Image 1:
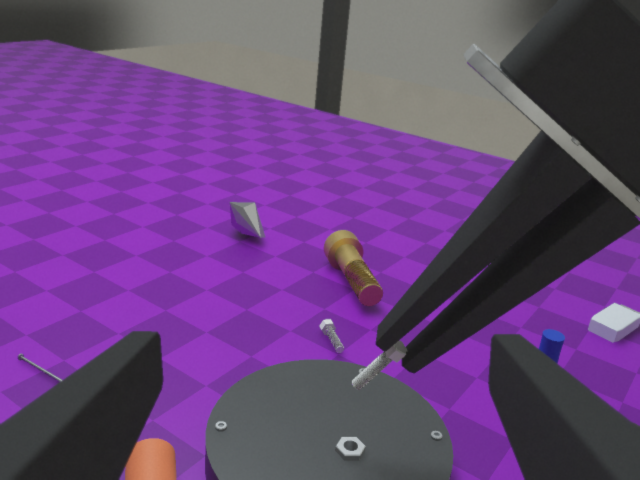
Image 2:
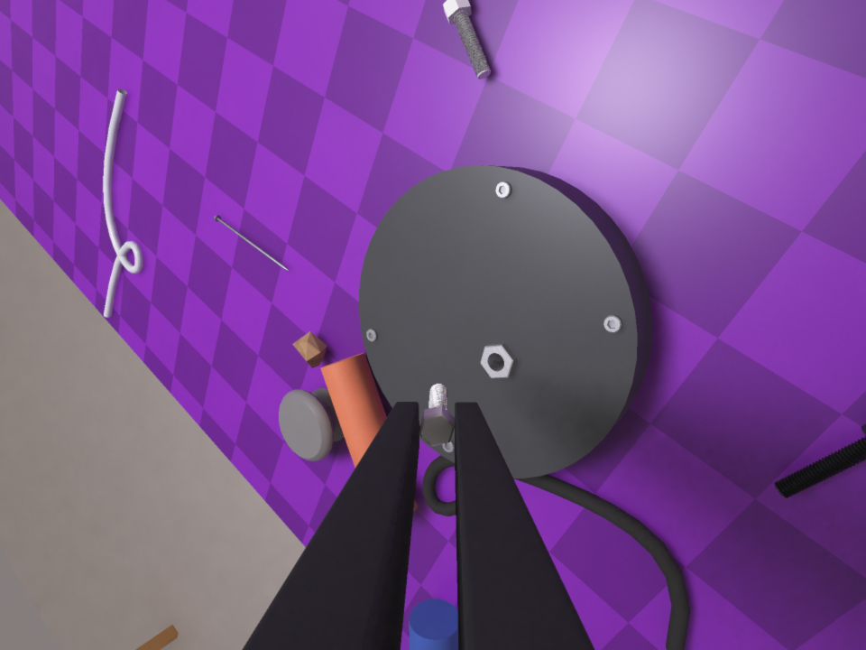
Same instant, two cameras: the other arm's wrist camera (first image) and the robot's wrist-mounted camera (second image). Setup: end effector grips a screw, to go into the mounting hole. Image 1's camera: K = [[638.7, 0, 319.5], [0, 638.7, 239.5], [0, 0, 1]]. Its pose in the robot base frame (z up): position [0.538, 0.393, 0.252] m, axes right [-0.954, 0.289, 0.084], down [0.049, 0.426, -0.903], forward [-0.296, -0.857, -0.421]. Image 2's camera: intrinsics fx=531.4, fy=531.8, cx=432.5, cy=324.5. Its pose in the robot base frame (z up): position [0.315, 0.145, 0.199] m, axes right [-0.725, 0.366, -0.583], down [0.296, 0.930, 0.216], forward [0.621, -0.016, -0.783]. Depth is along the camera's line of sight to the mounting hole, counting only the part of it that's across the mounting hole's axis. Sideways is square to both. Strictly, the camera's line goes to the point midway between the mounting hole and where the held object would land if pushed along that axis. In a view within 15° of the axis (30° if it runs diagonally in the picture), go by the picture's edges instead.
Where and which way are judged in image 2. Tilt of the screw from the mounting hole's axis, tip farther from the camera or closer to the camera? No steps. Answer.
Farther
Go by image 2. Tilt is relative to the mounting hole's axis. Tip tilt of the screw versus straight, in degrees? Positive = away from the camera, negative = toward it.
+29.6°
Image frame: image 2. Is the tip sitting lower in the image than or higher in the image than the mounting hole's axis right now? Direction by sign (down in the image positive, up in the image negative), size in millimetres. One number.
-0.7
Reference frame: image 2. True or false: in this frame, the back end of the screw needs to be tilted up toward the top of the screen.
True
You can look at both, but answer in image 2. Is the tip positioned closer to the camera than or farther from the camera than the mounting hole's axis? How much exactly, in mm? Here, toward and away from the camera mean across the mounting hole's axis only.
Farther, 1.1 mm
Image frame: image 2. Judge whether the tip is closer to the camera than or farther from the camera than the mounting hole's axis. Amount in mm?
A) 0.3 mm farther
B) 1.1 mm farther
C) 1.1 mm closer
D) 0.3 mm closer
B
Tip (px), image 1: (356, 385)
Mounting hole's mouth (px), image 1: (350, 445)
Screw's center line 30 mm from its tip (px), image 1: (398, 346)
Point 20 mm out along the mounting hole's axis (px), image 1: (355, 414)
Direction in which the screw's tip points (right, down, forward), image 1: [-0.62, 0.68, 0.39]
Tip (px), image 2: (438, 391)
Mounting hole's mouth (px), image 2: (495, 362)
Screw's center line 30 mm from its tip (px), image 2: (436, 428)
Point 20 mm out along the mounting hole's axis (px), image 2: (469, 377)
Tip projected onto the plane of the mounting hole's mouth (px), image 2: (492, 361)
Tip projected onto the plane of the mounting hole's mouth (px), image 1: (348, 445)
